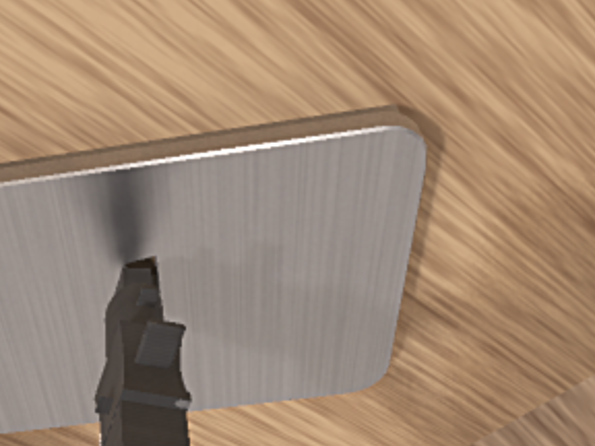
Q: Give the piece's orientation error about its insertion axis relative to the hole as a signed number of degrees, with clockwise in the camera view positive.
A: 21.7°

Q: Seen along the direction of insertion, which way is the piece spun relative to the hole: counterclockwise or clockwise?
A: It's spun clockwise.

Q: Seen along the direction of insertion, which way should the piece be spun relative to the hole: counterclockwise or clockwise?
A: It should be spun counterclockwise.

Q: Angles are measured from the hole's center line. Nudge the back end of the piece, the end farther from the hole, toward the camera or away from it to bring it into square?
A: Away from it

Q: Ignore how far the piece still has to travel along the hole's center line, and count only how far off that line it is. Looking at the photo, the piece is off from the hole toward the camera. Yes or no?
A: Yes

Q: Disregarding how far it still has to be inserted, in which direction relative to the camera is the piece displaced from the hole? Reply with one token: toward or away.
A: toward

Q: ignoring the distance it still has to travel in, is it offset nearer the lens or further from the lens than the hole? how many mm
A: nearer the lens, 1.8 mm

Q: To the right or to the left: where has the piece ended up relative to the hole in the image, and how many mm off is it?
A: To the left, 1.8 mm
